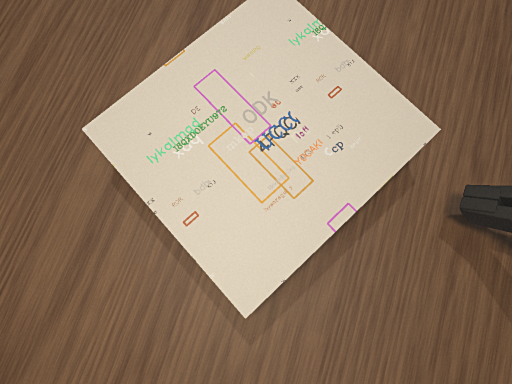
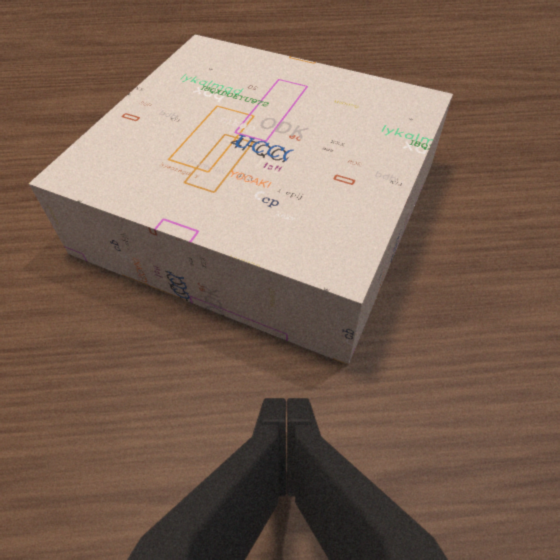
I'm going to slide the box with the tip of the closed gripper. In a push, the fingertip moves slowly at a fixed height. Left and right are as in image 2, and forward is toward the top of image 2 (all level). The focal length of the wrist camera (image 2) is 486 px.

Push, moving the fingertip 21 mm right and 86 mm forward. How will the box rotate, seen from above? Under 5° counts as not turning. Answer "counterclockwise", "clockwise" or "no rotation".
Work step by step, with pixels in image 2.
The push goes from (286, 432) to (331, 242).
In image 2, it goes mostly up.
The center of mass is at (259, 174).
The push's line passes right of the center of mass.
Pushing up, right of the center of mass, turns it counterclockwise.
Answer: counterclockwise
